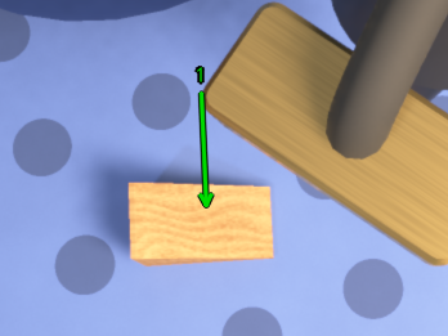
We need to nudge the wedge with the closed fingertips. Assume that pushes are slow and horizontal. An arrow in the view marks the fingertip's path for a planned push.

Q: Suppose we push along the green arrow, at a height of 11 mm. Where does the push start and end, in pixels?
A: From (201, 93) to (206, 205)

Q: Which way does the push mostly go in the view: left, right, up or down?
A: down

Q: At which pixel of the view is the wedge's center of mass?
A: (187, 224)

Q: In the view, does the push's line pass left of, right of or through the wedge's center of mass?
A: Right of it

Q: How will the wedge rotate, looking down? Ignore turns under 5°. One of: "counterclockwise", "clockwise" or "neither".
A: clockwise
